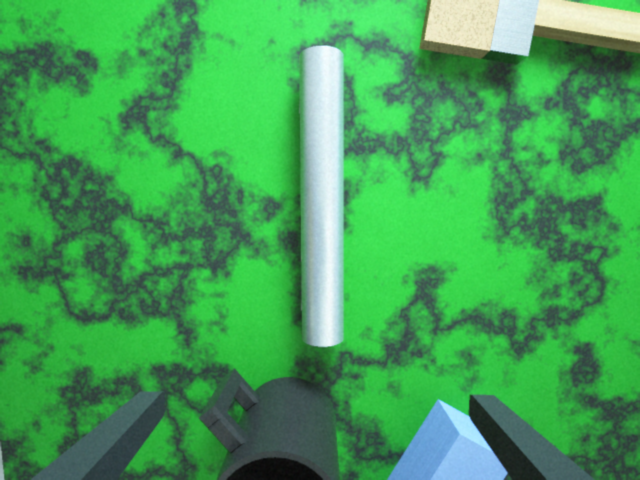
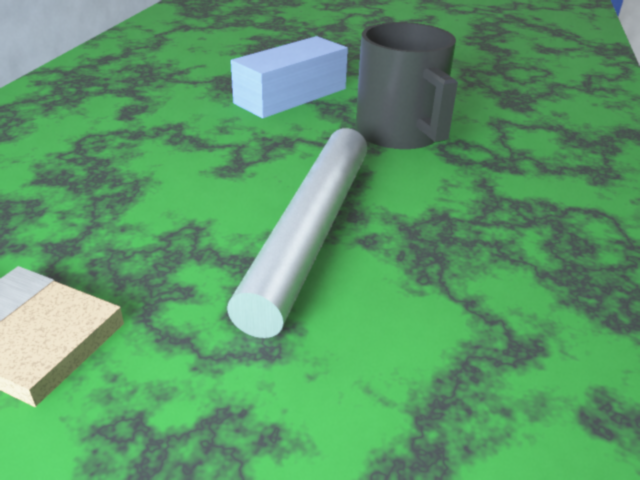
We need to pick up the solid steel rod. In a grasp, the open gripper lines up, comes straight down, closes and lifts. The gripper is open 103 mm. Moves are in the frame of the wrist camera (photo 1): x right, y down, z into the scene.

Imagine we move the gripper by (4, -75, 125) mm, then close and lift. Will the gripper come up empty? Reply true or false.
false

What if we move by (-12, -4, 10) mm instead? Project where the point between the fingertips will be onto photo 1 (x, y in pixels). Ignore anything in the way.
(285, 378)

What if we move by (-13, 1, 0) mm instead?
(278, 407)
